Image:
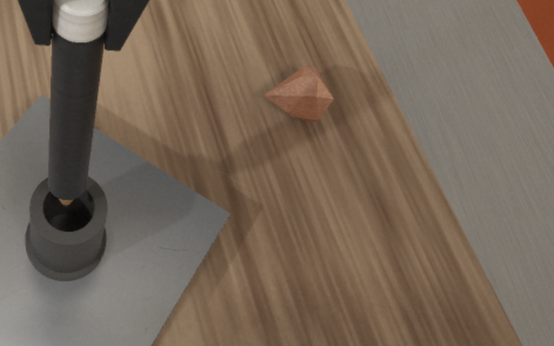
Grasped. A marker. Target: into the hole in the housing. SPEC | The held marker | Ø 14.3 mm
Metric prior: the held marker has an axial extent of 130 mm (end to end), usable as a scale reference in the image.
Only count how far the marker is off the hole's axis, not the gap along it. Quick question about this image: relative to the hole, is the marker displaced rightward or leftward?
It's displaced leftward.
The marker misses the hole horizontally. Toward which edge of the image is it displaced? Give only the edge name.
left
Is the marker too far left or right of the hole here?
left
